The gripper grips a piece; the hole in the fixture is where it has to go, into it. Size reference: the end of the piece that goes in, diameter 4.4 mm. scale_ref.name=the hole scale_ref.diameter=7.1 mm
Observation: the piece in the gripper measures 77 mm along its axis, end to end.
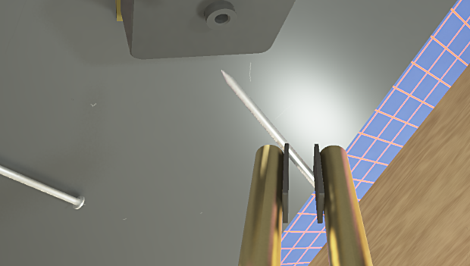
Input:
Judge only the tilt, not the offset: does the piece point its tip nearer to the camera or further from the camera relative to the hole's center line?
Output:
Nearer
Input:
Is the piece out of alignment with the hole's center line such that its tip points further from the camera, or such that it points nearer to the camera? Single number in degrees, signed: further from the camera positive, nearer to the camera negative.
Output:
-14
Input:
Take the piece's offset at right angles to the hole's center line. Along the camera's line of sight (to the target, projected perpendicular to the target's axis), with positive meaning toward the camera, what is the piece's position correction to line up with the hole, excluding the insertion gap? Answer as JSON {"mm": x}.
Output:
{"mm": 5.0}
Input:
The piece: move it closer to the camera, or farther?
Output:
Closer
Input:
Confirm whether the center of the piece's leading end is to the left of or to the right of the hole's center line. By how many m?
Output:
Left, 0.0082 m
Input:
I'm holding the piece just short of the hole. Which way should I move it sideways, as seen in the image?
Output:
Right.
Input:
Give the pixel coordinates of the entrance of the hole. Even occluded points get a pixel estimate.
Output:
(222, 19)
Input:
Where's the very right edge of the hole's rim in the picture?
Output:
(228, 17)
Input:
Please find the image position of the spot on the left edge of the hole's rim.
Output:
(215, 21)
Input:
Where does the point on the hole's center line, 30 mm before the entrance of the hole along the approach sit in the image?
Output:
(239, 68)
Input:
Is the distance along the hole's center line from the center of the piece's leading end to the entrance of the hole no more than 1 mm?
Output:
No
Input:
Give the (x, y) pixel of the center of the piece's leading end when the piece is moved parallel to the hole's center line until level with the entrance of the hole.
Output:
(208, 30)
